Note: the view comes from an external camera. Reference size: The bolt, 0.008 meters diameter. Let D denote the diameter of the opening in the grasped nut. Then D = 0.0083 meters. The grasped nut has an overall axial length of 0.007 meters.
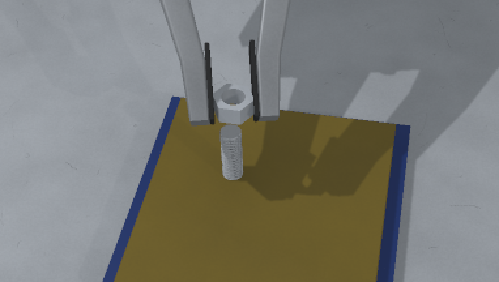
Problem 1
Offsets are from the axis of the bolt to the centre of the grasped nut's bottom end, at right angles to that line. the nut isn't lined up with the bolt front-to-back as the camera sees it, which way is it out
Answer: forward, toward the camera
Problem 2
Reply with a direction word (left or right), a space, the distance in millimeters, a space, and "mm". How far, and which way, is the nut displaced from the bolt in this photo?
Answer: right 1.5 mm
